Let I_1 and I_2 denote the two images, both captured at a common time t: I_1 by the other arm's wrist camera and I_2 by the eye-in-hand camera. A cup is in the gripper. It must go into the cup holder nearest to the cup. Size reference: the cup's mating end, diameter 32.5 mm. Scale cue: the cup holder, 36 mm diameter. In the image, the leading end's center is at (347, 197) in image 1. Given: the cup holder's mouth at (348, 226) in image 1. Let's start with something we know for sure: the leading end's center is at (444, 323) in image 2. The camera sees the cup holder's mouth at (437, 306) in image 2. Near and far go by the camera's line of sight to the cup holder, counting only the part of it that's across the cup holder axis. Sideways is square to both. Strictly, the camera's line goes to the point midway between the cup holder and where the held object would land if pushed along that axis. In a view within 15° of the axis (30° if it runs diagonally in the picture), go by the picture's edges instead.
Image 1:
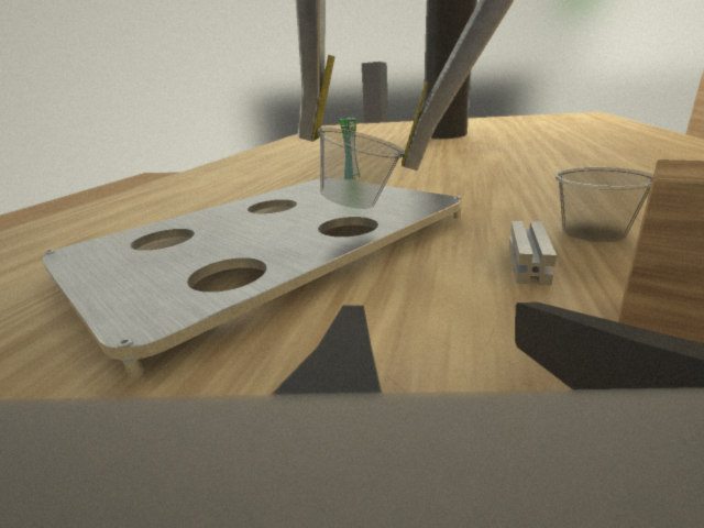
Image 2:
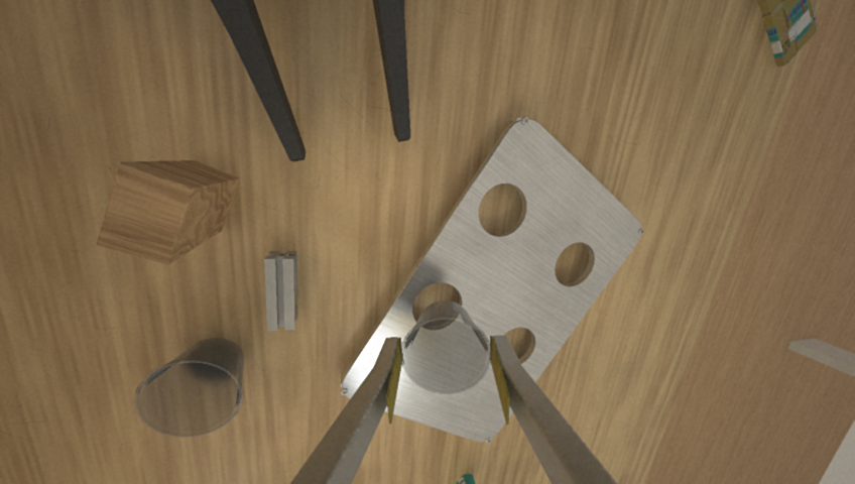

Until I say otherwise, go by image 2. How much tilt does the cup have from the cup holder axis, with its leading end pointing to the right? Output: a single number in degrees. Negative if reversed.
16

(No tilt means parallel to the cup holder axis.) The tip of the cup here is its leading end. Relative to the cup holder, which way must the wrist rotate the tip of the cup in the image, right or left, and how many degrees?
Left, 16 degrees

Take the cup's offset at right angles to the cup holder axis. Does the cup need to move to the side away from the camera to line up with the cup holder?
No

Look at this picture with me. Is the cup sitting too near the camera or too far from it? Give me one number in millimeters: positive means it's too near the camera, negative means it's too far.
-2.4 mm

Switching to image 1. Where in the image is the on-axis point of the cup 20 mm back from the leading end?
(356, 164)

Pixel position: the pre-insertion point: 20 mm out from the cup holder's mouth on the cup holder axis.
(345, 193)

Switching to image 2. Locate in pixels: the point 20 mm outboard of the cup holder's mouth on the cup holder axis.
(447, 321)

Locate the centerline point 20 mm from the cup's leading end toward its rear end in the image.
(445, 342)

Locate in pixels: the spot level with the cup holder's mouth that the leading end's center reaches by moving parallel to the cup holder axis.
(437, 310)

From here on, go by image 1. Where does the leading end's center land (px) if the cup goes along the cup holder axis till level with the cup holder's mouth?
(349, 224)
